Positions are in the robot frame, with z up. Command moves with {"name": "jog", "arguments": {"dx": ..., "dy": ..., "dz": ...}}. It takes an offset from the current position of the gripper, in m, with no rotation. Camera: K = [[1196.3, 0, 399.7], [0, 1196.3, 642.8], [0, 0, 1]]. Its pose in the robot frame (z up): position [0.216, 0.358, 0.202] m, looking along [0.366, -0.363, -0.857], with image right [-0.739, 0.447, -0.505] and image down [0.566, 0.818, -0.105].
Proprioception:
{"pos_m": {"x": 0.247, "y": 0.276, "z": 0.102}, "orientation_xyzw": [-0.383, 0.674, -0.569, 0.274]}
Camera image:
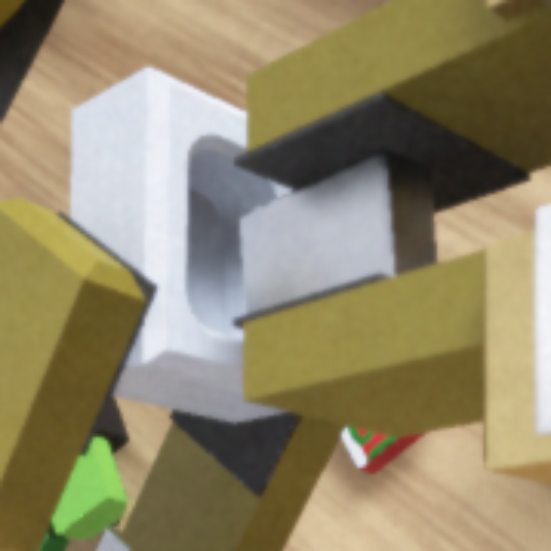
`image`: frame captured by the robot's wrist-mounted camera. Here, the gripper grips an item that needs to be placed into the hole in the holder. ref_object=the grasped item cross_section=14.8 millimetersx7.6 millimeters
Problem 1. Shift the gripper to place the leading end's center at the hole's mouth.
{"name": "jog", "arguments": {"dx": 0.001, "dy": -0.008, "dz": -0.001}}
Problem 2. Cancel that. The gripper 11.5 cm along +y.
{"name": "jog", "arguments": {"dx": 0.000, "dy": 0.115, "dz": 0.000}}
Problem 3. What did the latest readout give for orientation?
[-0.383, 0.674, -0.569, 0.274]
